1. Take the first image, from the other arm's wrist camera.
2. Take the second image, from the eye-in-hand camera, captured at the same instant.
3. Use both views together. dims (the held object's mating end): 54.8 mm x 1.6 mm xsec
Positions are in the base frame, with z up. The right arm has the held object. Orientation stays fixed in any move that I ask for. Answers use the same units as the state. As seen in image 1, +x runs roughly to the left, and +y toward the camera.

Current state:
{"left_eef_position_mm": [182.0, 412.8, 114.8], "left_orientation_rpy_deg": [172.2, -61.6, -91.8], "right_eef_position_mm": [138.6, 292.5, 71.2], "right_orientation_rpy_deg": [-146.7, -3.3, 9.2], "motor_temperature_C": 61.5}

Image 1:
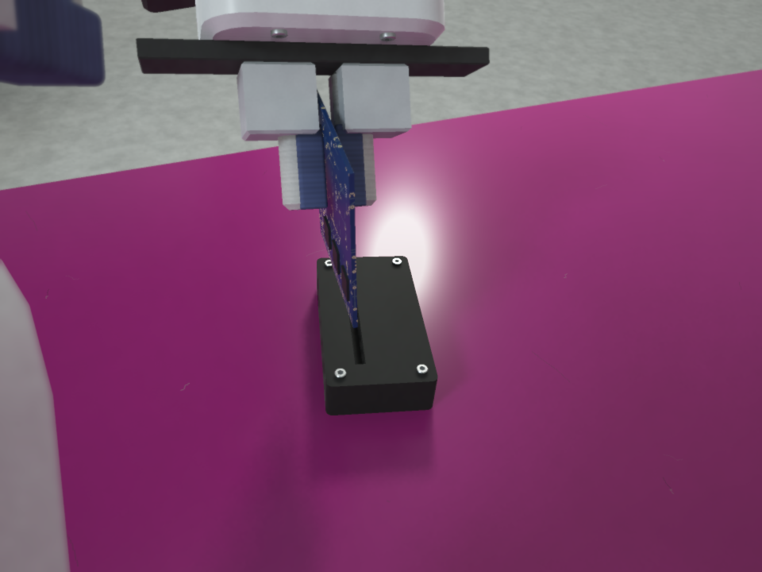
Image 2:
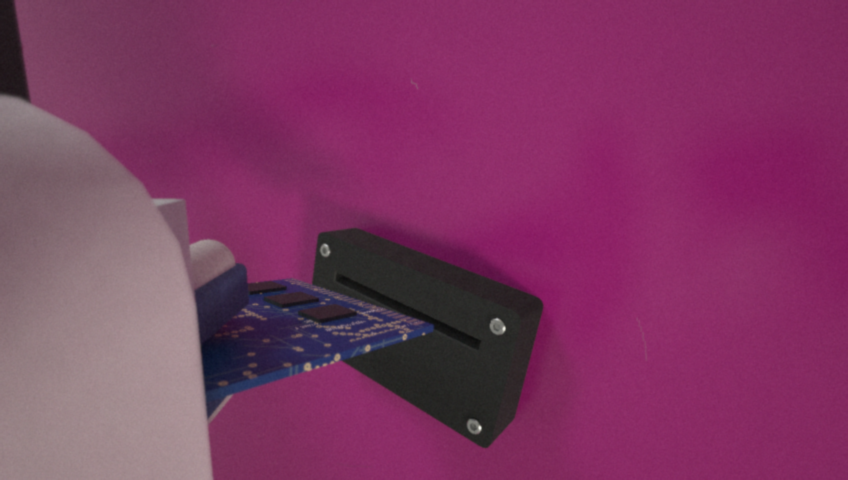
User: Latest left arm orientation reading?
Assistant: [172.2, -61.6, -91.8]

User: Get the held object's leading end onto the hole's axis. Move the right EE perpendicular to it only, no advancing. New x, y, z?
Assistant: [131.6, 291.6, 71.2]

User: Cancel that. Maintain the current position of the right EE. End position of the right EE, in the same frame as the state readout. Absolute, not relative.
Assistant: [138.6, 292.5, 71.2]
